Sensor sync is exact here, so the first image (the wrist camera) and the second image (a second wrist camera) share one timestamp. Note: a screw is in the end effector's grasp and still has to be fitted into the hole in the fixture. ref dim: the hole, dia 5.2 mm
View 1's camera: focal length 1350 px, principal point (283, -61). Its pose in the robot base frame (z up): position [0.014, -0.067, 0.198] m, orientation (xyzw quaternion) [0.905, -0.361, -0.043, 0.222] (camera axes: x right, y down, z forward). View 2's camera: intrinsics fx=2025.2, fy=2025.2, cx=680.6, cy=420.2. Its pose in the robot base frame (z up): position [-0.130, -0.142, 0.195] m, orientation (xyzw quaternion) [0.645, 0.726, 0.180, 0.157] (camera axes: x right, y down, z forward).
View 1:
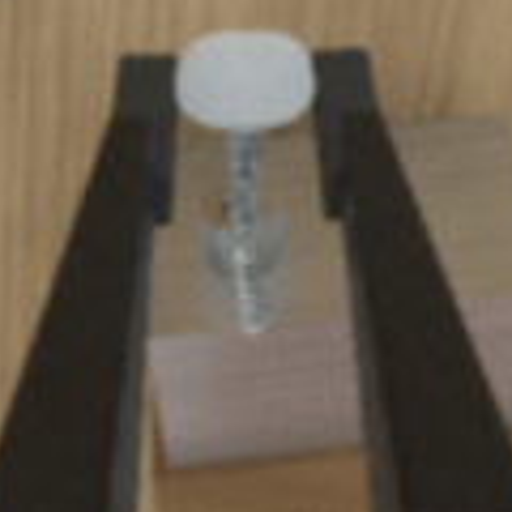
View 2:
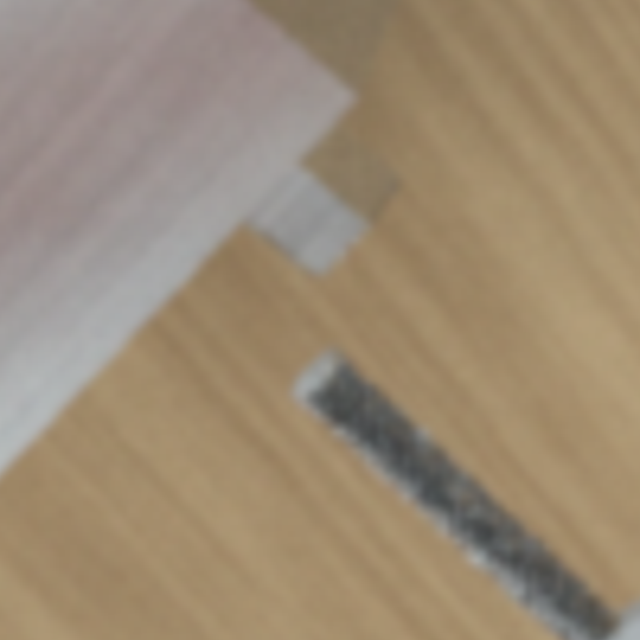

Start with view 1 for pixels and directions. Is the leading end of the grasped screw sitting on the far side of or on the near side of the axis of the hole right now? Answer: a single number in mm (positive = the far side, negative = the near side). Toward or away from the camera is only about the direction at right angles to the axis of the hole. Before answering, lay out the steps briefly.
View 1: leading end at (250, 320), hole at (238, 205)
View 2: leading end at (314, 371), hole at (355, 228)
Let g be the gap along the axis, d the offset away from view 1's camera, and s the offset to the right in view 1
s ≈ -0.2 mm
In view 1 it looks -14.6 mm out along the axis: 0.8 g + 0.6 d = -14.6
In view 2 it looks 4.5 mm out along the axis: 0.99 g - 0.14 d - 0.06 s = 4.5
Solving: g = 0.9 mm, d = -25.6 mm
Final answer: -25.6

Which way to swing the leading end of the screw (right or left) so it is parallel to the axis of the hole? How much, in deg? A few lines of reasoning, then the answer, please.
Leading end at (250, 320)
30 mm back along its center line: (245, 125)
If it were straight, that would be at (228, 126)
The difference has a component of 17.6 px right
At about 8.38 px/mm, that's 17.6 / 8.38 = 2.1 mm
Its back end leans asin(2.1 / 30) = 4° that way, so its leading end points left
Final answer: right, 4°
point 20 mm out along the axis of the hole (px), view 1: (225, 90)
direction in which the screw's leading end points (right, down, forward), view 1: [0.01, 0.90, 0.44]
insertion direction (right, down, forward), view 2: [-0.71, -0.62, -0.33]
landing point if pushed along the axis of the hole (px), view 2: (305, 363)
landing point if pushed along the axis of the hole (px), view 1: (250, 325)

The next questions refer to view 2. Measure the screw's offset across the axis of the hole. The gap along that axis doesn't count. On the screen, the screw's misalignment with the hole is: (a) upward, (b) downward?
(b) downward

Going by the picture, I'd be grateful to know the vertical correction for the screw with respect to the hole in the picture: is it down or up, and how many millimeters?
Up, 10.6 mm
